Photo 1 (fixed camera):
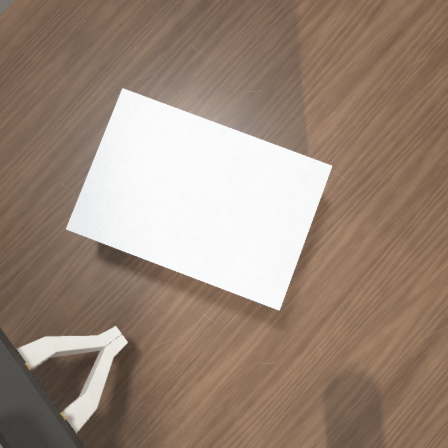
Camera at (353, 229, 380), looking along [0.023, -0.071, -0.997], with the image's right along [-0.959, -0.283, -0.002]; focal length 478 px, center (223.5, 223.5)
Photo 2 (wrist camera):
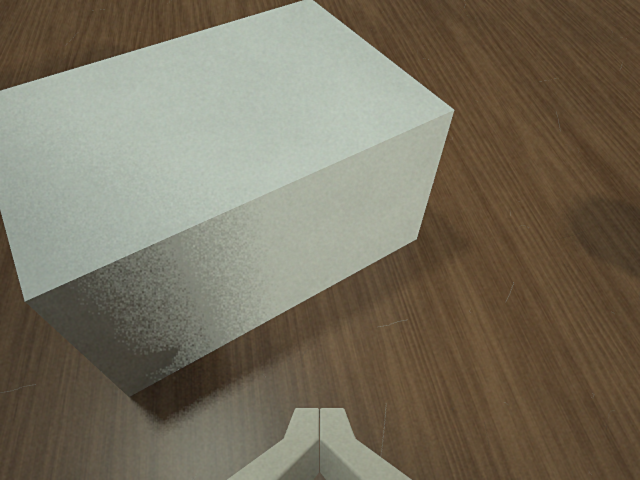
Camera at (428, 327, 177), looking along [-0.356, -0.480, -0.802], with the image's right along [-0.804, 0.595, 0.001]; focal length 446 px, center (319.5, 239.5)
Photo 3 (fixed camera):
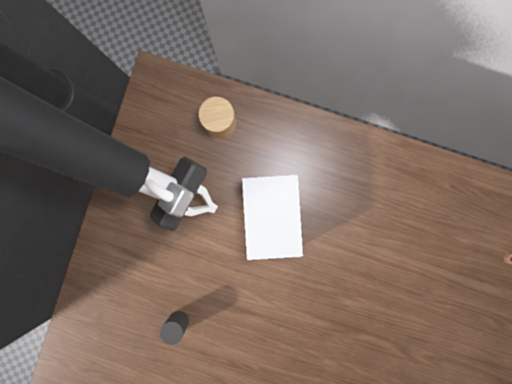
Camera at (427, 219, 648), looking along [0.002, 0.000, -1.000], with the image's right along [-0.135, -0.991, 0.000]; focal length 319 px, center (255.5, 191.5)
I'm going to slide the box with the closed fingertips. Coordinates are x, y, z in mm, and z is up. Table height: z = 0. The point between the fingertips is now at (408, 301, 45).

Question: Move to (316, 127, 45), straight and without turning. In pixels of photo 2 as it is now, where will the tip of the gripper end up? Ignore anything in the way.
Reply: (266, 48)

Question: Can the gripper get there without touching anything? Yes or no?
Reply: No

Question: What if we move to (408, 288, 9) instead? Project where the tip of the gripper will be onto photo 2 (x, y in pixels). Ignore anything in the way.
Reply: (298, 421)

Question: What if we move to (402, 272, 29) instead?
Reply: (284, 355)

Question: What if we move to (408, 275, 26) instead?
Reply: (275, 375)

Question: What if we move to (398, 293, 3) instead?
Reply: (329, 420)

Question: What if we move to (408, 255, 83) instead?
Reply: (215, 238)

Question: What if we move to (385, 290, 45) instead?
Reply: (360, 350)
